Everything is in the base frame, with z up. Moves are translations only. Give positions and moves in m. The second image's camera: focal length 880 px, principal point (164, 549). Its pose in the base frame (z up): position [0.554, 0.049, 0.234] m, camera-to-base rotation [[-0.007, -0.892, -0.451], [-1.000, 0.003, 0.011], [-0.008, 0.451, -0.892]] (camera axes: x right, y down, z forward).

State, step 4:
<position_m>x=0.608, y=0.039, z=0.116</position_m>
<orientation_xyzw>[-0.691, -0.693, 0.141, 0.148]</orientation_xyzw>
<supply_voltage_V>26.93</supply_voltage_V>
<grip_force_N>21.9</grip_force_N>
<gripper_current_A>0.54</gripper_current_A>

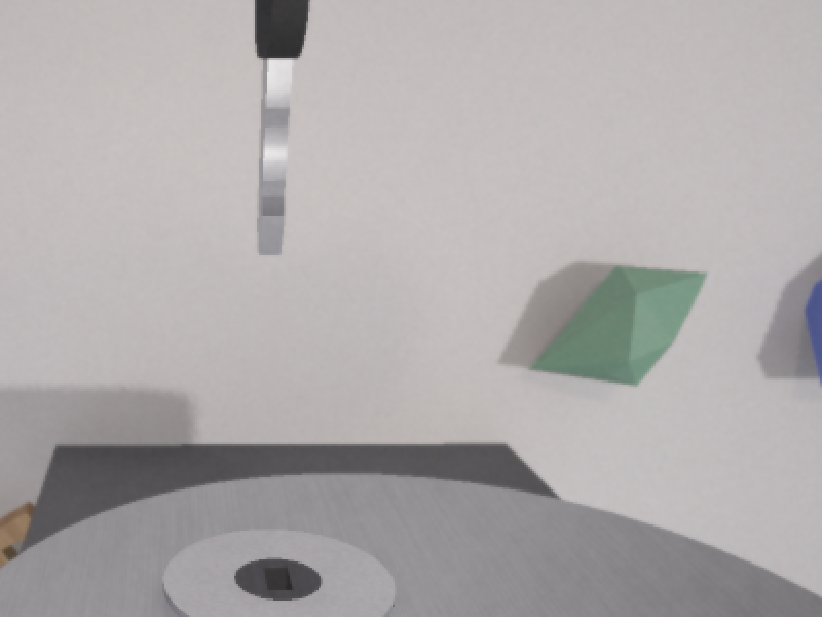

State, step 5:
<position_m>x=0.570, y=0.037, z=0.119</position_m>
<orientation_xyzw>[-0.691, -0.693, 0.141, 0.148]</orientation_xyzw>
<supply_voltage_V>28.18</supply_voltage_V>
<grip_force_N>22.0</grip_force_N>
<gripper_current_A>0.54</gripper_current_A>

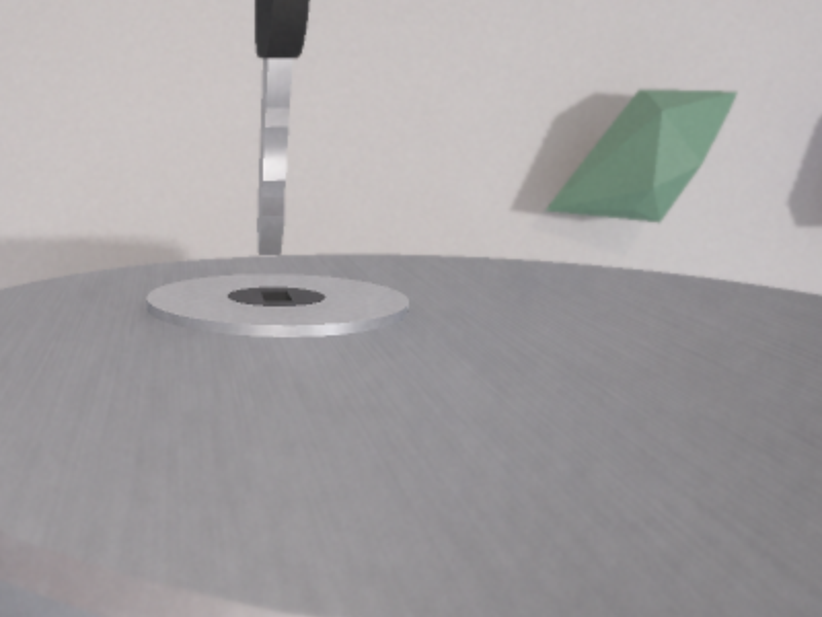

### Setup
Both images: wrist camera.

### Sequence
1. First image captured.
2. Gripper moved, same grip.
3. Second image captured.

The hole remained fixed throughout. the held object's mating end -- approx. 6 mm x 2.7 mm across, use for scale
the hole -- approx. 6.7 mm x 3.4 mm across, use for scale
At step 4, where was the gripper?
x=0.608, y=0.039, z=0.116
